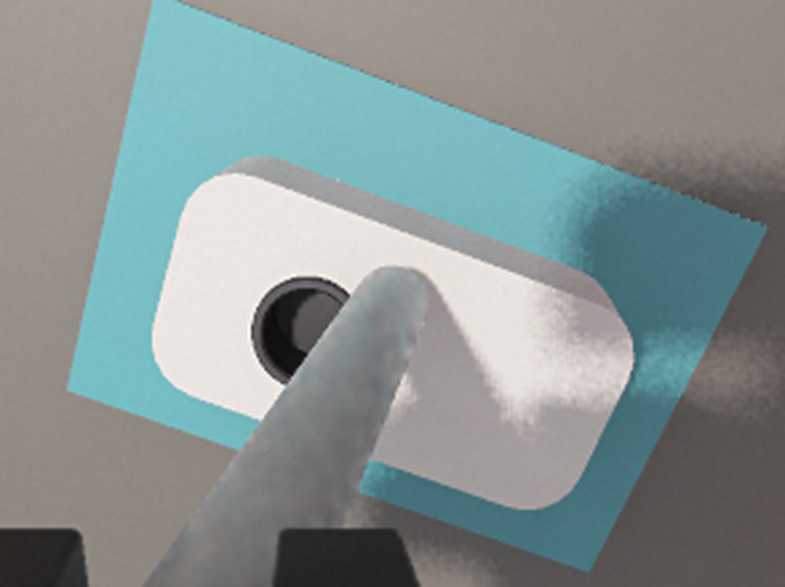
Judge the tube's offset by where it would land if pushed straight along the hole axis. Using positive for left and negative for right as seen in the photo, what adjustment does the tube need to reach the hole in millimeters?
+16 mm
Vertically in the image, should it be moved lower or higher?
Lower
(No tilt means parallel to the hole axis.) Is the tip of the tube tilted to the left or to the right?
The tip is tilted to the right.
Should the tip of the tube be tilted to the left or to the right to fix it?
The tip should be tilted to the left.
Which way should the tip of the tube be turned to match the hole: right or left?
Left
